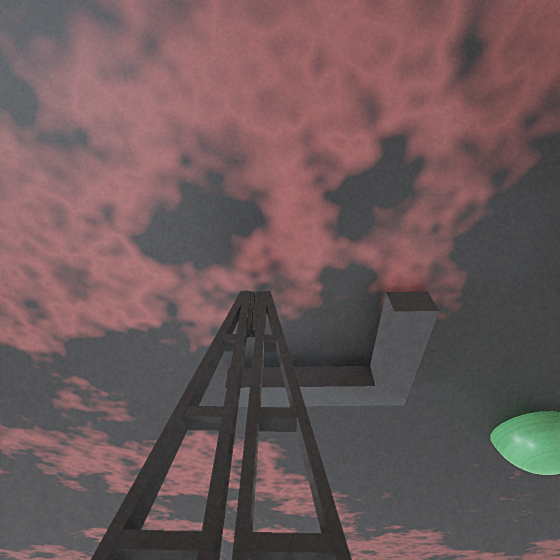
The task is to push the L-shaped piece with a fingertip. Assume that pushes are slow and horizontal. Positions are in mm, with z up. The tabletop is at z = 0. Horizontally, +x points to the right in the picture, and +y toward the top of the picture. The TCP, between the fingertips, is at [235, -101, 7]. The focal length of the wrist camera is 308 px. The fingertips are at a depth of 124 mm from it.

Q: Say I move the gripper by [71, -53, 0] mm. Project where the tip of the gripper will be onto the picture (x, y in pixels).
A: [402, 376]

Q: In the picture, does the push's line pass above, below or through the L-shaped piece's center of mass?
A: Above it

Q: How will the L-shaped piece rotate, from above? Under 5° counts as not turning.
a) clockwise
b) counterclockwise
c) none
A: a
